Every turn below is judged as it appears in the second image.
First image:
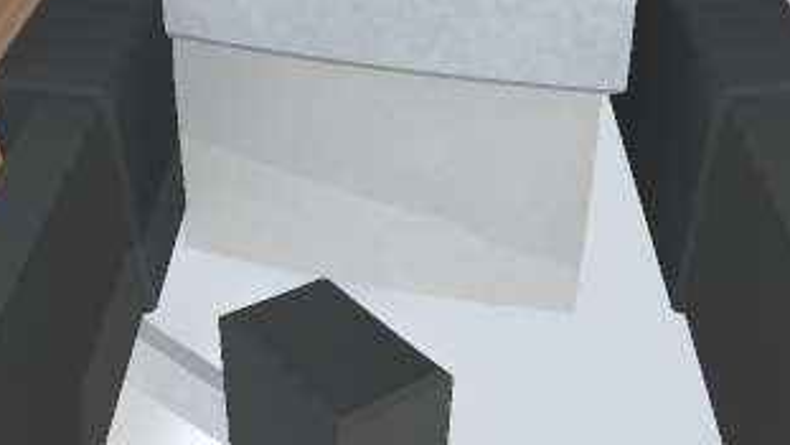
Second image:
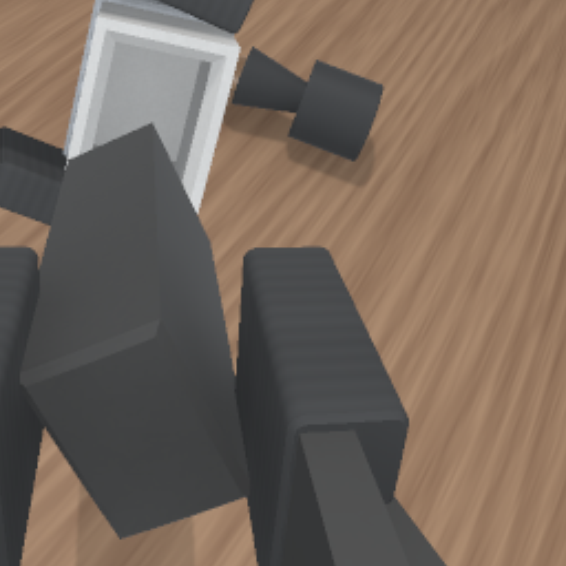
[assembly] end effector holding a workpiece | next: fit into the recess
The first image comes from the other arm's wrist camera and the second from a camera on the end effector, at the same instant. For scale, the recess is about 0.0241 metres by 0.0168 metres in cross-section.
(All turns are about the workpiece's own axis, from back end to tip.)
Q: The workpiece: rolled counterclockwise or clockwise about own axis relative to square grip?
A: Counterclockwise
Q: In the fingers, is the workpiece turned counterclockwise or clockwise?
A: Counterclockwise
